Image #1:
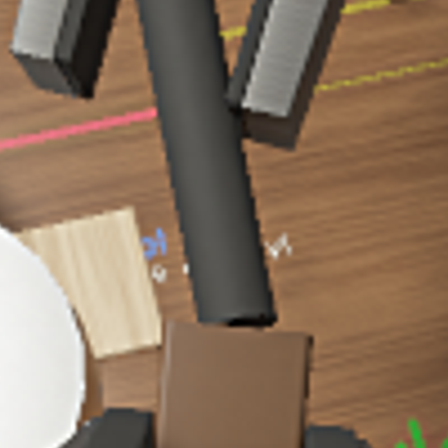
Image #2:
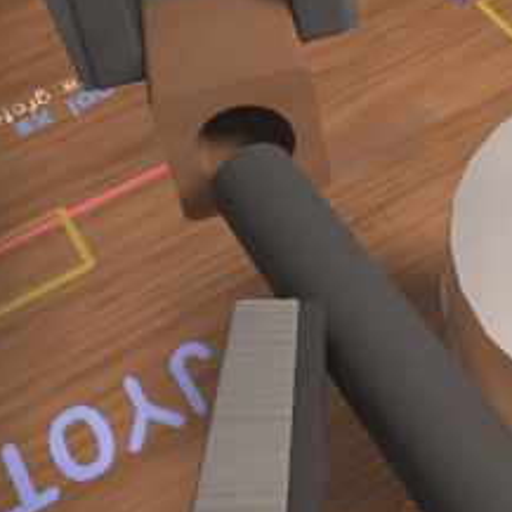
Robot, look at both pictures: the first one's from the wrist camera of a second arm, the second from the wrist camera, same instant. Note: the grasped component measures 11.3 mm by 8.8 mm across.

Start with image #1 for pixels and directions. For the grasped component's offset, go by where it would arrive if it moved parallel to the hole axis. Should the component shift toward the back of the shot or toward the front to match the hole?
Toward the front
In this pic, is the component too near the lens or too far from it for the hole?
Too far
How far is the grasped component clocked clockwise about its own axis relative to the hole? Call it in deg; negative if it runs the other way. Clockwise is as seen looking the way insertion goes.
8
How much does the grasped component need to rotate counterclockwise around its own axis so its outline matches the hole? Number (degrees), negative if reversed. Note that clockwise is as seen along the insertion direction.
8
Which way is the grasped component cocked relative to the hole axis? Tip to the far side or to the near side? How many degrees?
Near side, 1 degree
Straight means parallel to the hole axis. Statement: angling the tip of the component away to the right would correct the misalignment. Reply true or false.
false
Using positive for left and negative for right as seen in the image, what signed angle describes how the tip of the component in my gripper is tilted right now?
-16°
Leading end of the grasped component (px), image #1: x=239, y=328
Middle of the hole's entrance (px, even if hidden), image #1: x=236, y=345
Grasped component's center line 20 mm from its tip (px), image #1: x=212, y=190
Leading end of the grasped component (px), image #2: x=252, y=181
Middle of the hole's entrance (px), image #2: x=245, y=147
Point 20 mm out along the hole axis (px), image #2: x=268, y=254
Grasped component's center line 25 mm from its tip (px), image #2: x=345, y=305
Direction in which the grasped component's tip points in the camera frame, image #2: [-0.50, -0.52, 0.69]
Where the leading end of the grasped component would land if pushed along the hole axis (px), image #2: x=249, y=165
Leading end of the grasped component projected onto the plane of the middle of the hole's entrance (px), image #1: x=237, y=350
